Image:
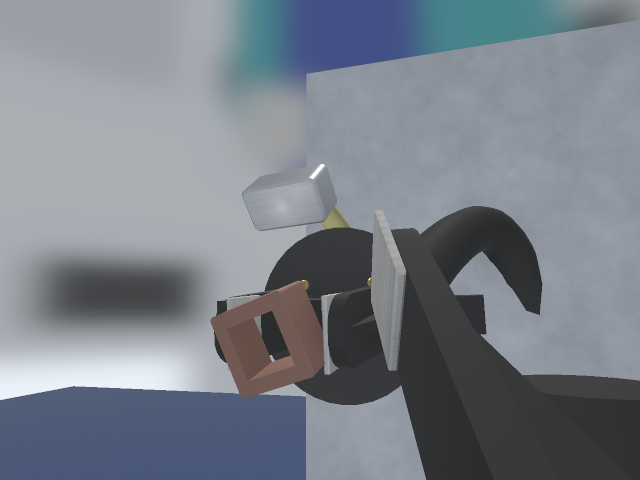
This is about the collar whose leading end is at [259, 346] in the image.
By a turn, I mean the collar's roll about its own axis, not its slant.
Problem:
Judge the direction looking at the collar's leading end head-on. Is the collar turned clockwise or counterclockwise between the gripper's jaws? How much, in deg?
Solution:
Counterclockwise, 19°
